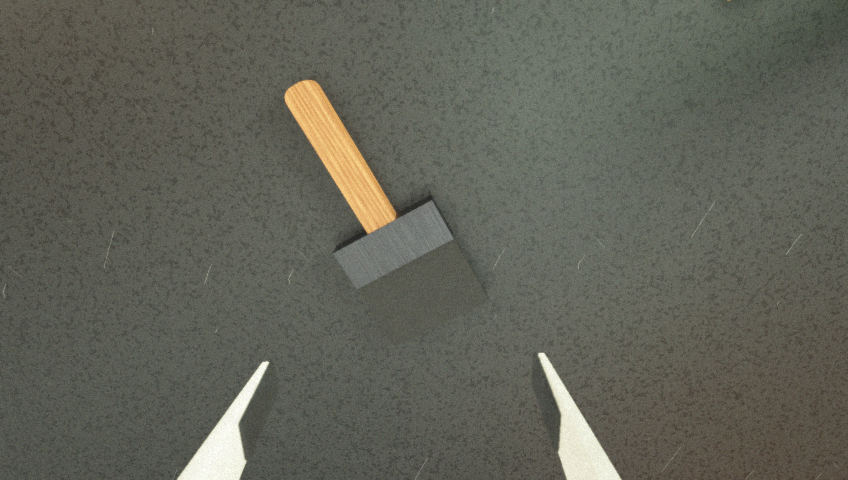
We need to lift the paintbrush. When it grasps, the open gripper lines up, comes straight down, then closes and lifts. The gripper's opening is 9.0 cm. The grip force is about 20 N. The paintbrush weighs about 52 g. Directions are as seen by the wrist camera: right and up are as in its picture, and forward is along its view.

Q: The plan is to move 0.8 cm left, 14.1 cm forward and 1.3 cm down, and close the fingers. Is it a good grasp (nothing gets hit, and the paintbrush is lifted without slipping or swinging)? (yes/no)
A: no
